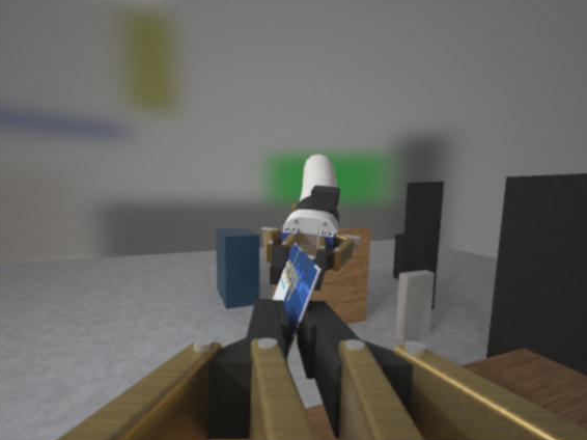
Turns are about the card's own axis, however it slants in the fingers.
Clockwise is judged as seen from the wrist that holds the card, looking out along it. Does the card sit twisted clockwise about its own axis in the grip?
Yes
